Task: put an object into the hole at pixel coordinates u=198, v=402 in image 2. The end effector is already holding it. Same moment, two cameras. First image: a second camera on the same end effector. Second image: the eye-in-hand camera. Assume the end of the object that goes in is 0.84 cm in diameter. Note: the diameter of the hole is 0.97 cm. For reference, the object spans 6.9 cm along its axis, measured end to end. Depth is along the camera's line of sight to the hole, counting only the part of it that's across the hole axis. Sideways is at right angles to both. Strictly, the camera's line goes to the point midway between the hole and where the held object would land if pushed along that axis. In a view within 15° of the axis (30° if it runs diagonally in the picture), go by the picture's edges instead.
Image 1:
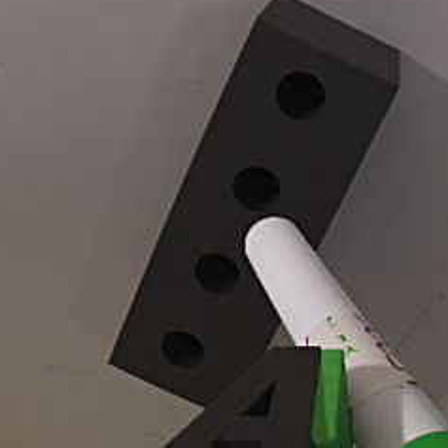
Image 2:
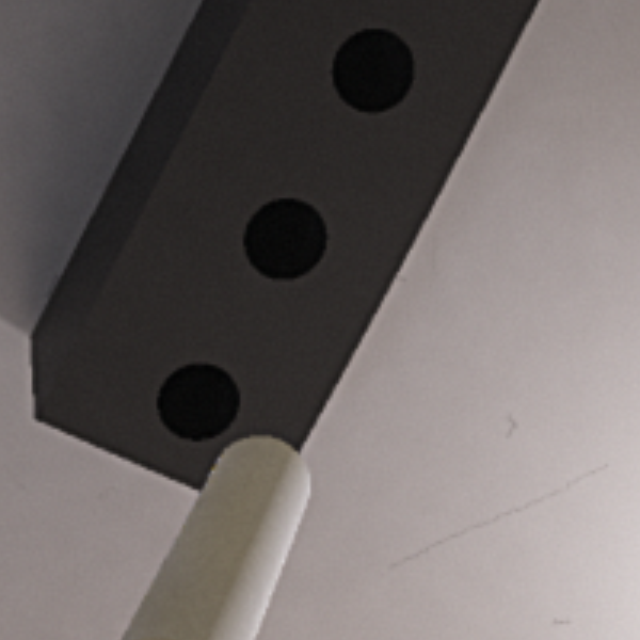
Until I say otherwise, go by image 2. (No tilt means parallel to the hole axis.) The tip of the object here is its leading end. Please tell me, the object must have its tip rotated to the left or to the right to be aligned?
To the left.
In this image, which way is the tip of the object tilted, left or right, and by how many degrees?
Right, 20.1 degrees
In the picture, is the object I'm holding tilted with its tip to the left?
No
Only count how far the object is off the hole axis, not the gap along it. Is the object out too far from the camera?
No
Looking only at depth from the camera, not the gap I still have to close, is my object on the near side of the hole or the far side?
It's on the near side.
